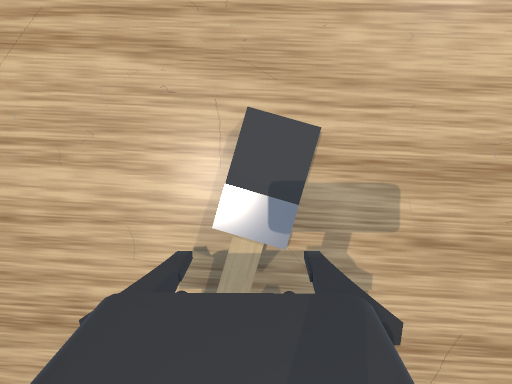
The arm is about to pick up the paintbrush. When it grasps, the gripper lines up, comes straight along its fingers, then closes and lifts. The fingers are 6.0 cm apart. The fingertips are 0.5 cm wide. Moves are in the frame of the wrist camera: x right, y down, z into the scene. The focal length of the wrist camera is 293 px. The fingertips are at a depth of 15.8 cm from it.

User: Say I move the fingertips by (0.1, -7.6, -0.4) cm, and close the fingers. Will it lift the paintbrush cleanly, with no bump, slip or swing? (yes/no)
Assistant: no

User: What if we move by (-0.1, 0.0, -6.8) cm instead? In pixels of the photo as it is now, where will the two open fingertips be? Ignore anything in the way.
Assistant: (140, 301) and (337, 303)

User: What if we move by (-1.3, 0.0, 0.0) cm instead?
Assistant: (169, 254) and (280, 254)

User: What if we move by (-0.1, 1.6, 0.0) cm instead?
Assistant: (191, 283) and (302, 283)
